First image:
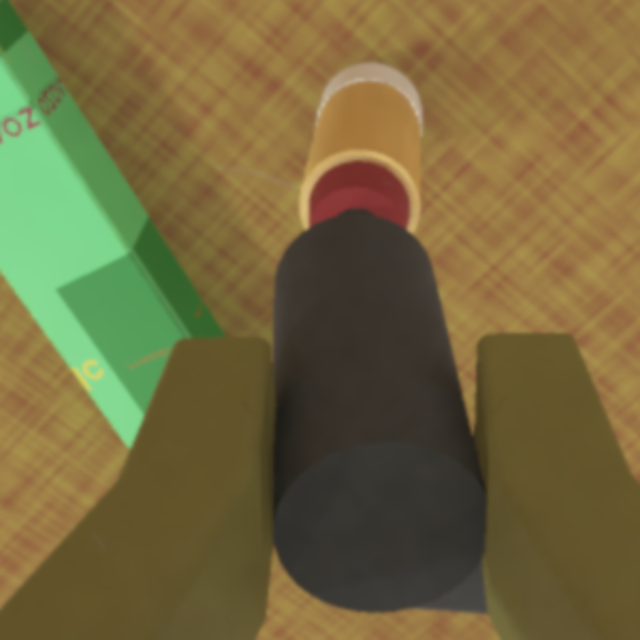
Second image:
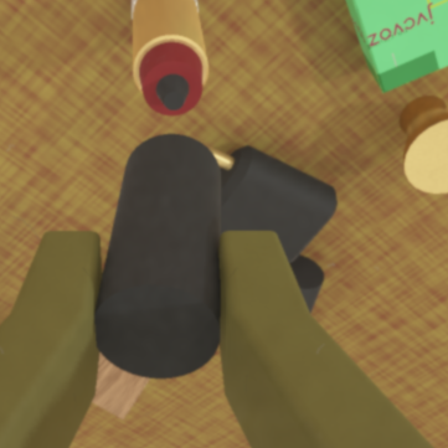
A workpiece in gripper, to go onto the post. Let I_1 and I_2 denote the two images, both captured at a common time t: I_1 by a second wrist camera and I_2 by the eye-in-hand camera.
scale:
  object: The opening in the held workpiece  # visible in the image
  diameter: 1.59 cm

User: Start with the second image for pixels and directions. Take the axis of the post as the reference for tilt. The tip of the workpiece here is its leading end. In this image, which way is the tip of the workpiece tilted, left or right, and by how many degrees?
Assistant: Right, 6 degrees

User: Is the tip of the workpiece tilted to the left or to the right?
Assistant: The tip is tilted to the right.

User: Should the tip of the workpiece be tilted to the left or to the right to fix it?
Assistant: The tip should be tilted to the left.

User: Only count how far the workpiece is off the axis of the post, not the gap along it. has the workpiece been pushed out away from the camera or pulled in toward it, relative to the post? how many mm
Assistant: pushed out away from the camera, 4.9 mm

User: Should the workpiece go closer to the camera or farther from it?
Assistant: Closer

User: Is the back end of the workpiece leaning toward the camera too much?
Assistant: Yes

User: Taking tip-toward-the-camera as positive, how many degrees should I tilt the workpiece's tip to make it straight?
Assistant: 3 degrees

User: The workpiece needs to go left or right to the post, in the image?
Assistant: Right

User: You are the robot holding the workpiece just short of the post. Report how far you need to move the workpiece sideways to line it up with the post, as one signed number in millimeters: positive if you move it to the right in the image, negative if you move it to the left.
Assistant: +1.6 mm

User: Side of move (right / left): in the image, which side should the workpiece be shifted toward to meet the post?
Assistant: Right
